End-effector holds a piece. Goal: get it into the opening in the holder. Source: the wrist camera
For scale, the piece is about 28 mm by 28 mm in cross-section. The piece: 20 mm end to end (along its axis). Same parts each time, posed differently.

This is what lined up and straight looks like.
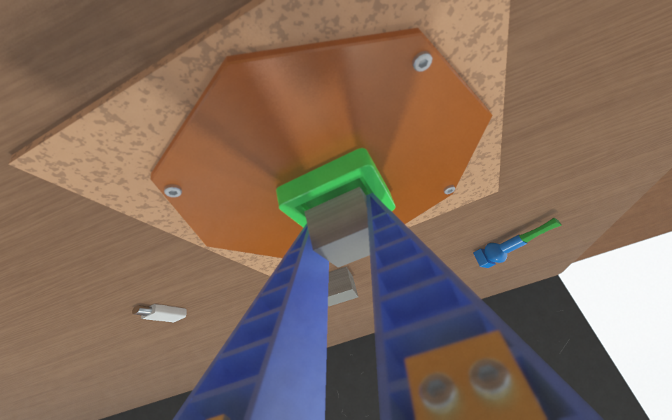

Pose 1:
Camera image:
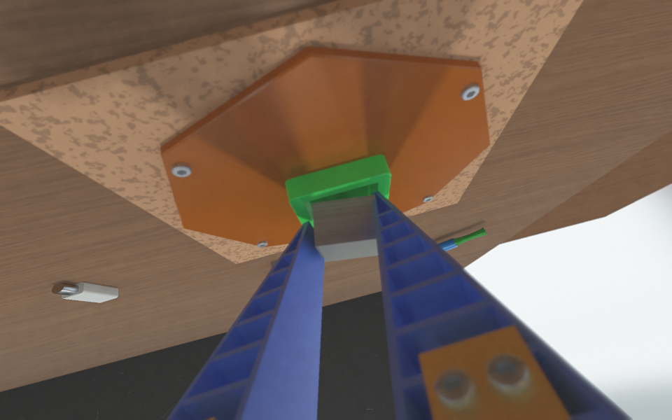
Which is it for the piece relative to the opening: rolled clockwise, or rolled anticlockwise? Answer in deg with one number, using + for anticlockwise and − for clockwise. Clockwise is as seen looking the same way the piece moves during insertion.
1

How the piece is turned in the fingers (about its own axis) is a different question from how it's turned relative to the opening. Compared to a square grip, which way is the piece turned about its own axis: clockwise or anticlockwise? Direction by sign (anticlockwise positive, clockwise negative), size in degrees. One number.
-15

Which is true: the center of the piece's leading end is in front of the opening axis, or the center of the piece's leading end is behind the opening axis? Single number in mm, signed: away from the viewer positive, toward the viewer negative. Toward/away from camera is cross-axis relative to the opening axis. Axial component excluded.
-2
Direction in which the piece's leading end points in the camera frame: [-0.10, -0.92, 0.39]

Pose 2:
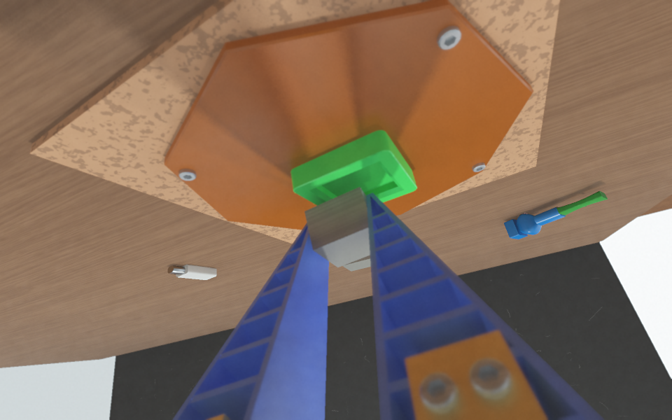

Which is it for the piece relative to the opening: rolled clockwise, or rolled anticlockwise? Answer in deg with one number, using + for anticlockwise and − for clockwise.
-6

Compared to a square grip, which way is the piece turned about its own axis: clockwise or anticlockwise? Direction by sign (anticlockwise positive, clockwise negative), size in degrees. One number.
0

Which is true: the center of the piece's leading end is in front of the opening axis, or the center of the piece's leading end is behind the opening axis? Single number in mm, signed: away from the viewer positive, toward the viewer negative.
8
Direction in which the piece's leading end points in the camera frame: [-0.23, -0.82, 0.52]
